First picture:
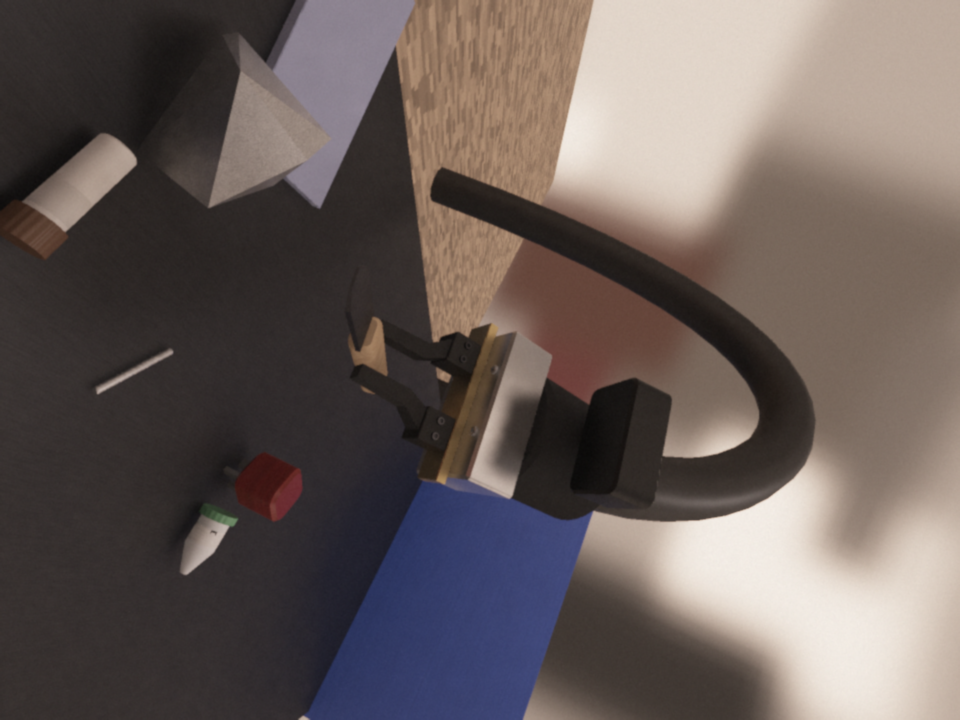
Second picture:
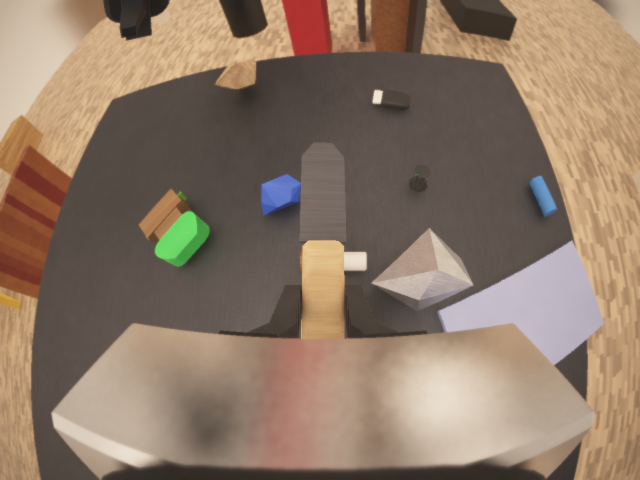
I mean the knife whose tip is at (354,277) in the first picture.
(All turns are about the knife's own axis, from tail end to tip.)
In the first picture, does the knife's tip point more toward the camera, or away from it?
Toward

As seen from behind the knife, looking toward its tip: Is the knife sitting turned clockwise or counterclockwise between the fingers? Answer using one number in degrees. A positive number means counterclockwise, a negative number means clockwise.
-5

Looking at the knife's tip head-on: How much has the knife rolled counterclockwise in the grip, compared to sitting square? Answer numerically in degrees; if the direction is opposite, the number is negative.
5
